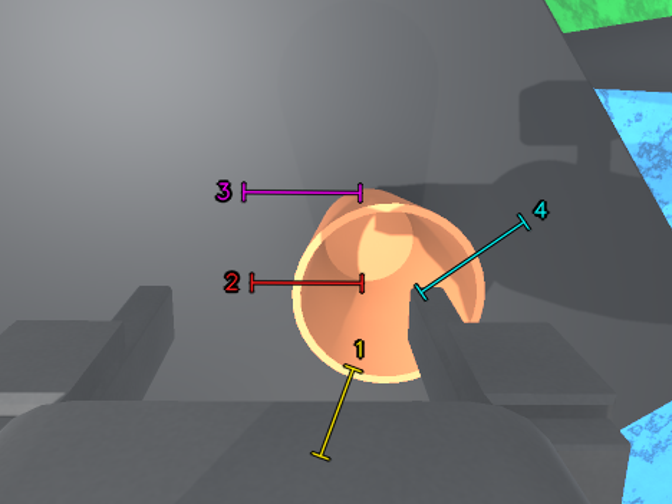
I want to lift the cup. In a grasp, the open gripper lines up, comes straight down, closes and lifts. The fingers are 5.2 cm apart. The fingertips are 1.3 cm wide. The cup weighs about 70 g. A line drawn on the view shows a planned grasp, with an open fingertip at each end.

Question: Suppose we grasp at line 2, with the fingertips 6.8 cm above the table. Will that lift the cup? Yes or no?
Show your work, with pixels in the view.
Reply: Open fingertips: [251, 282] and [362, 283]
Way in: clear.
The fingers overlap it by 2.0 cm from their tips.
Width at the pads: 0.6 cm
Once gripped, the pads press on it about 10° from head-on.
Weight: about 70 g
Center of mass: [376, 260], 3.9 cm horizontally from the middle of where it's gripped
The pads can hold that.
Answer: Yes
